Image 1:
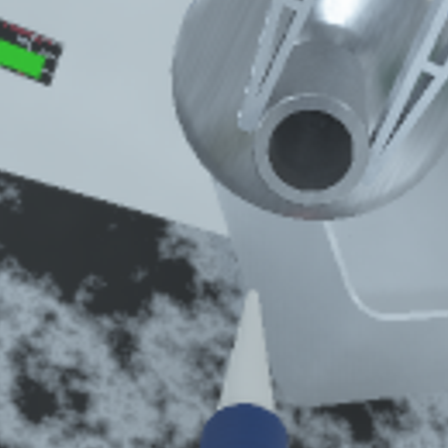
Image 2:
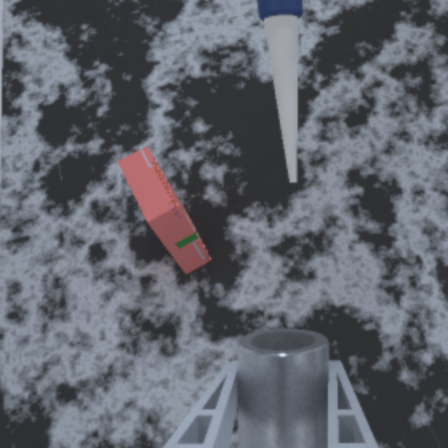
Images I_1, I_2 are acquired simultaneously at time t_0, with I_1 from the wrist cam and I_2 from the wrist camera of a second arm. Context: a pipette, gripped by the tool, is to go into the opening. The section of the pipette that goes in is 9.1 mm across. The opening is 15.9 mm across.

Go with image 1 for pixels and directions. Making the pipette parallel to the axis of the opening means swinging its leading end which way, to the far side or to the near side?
Far side
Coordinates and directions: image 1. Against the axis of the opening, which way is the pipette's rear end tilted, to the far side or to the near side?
Far side
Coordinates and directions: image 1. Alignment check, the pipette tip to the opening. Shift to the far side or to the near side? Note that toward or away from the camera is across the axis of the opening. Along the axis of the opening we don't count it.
Near side
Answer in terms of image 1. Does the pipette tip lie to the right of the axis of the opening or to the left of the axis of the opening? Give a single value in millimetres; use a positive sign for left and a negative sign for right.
6.4
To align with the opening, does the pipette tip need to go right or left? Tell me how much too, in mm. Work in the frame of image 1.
Right, 6.4 mm
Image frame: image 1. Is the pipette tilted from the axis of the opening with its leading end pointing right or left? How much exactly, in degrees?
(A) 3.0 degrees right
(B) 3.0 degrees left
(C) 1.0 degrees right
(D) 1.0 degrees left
B
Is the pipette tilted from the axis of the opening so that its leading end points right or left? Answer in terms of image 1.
Left
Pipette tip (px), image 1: x=252, y=295
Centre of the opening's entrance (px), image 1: x=310, y=151
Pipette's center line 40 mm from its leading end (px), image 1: x=245, y=426
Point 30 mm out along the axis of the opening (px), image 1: x=305, y=204
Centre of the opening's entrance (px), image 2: x=283, y=340
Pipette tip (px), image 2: x=293, y=182
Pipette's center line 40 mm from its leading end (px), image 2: x=281, y=29
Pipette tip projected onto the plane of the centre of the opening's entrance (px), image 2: x=294, y=323
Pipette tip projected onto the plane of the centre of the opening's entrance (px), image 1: x=266, y=218
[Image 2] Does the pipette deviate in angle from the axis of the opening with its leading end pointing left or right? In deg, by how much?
Right, 3.7 degrees
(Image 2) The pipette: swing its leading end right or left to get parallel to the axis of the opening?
Left
